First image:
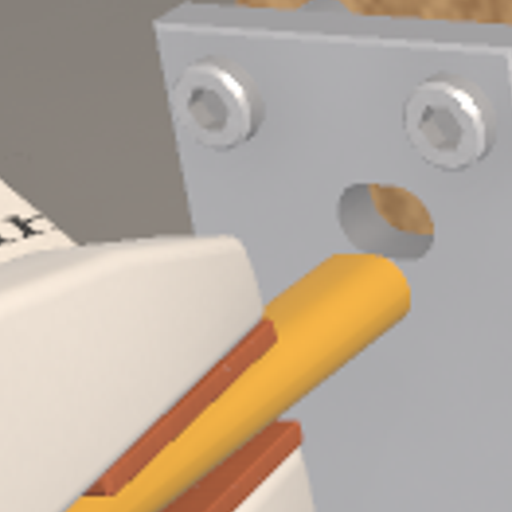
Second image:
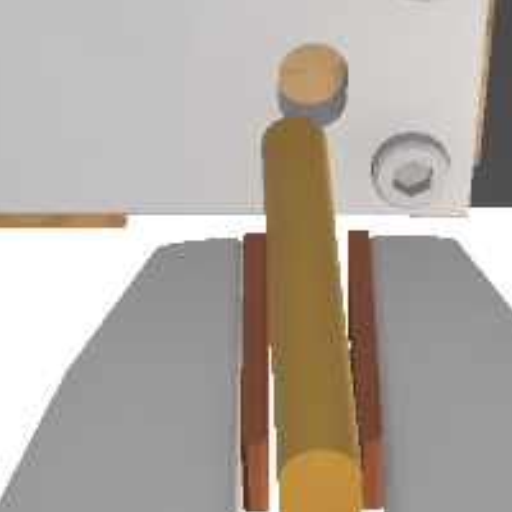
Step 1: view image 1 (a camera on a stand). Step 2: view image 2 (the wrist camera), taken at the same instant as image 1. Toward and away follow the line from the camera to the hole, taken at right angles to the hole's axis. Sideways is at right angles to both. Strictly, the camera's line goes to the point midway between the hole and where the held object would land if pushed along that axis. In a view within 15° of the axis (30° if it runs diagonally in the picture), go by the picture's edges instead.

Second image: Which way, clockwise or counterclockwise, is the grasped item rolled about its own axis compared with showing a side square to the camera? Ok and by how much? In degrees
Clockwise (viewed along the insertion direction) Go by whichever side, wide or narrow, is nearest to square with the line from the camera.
clockwise, 2°
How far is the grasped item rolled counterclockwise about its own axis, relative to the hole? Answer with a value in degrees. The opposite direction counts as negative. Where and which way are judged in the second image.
4
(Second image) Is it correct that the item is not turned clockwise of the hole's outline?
Yes
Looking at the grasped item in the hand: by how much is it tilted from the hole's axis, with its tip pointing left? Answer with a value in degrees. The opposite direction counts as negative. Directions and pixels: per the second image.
0
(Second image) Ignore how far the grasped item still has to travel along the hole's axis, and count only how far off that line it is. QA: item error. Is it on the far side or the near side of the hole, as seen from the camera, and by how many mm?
Far side, 2 mm
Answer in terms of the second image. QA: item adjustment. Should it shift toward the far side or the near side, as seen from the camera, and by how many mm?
Near side, 2 mm
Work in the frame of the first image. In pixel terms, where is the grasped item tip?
[364, 288]
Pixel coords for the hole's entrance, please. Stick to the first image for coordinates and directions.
[385, 221]
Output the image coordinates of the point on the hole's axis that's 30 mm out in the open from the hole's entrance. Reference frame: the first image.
[143, 404]
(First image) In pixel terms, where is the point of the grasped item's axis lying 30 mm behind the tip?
[115, 481]
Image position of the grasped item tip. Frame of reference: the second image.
[294, 157]
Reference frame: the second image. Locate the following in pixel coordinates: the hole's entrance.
[312, 86]
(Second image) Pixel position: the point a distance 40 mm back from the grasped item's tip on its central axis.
[318, 478]
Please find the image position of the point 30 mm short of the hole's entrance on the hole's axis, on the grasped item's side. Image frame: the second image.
[332, 291]
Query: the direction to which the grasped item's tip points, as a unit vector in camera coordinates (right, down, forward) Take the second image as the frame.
[-0.04, -0.51, 0.86]
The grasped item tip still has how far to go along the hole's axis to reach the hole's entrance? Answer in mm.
7 mm
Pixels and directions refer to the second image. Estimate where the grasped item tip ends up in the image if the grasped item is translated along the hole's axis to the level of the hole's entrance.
[291, 113]
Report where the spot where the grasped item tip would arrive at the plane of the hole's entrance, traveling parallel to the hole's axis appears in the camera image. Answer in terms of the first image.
[419, 246]
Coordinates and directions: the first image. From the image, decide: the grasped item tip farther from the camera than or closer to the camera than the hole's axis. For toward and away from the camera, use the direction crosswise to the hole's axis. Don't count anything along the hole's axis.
closer
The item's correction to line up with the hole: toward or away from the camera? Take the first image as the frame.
Away
